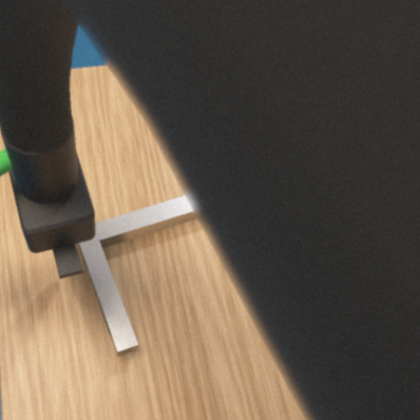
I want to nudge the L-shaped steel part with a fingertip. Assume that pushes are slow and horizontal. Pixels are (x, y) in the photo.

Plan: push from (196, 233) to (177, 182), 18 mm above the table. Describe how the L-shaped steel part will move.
It slides, and turns counterclockwise by about 20° (seen from above).
